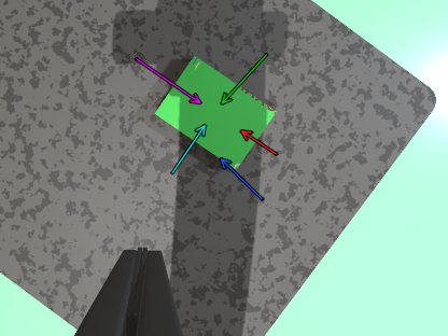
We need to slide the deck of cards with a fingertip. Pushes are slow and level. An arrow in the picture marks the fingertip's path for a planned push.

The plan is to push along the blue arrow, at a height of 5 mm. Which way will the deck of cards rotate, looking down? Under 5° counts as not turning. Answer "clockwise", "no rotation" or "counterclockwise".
clockwise
